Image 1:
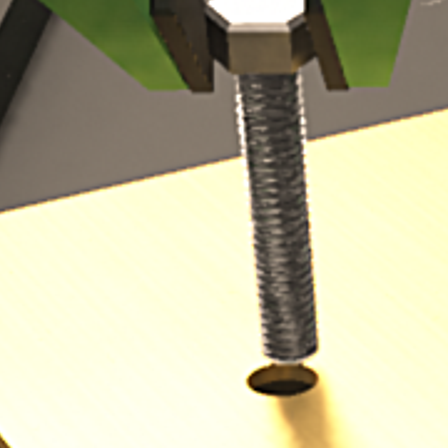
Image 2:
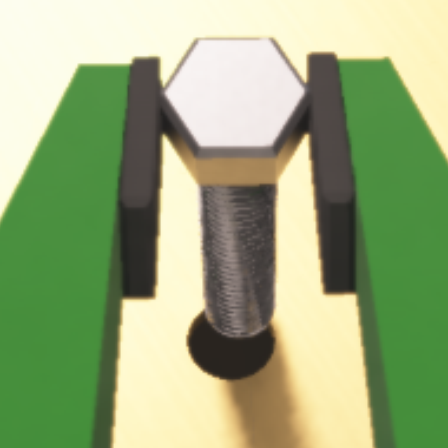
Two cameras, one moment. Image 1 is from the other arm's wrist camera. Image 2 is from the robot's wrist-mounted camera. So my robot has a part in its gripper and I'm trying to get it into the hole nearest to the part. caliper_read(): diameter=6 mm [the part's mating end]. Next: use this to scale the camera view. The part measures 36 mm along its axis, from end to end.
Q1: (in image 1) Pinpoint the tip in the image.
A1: [290, 350]
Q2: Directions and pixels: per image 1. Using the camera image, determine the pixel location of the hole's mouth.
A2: [282, 379]
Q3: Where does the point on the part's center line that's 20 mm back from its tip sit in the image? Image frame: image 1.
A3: [275, 165]
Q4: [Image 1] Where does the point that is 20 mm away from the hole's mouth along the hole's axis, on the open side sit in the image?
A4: [267, 188]
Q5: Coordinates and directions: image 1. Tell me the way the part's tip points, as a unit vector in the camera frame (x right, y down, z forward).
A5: [0.02, 0.80, 0.61]
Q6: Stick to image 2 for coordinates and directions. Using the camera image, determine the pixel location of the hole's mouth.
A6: [230, 339]
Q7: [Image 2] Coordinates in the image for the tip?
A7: [239, 305]
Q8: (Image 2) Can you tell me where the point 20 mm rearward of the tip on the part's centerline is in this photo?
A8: [237, 196]
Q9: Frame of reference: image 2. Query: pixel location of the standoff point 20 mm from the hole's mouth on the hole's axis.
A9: [227, 217]
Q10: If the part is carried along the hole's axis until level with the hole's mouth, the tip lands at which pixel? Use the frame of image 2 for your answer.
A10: [240, 317]
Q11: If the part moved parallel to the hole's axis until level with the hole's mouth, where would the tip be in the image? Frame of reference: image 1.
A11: [291, 369]
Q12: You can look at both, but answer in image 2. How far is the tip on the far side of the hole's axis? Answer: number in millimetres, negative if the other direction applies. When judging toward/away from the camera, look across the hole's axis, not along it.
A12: 2.0
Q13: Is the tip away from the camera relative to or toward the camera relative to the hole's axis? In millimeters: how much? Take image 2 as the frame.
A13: 2.0 mm away
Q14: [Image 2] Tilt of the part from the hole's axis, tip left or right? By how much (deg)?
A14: 0.0°
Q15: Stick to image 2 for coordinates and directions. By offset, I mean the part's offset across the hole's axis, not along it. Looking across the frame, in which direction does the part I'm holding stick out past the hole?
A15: To the right.
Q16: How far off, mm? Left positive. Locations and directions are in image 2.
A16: -0.8 mm
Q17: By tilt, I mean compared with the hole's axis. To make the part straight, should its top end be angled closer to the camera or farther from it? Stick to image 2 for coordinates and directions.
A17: It should be angled farther from the camera.
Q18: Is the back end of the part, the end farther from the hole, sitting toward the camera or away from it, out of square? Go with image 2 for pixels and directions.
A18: Toward the camera
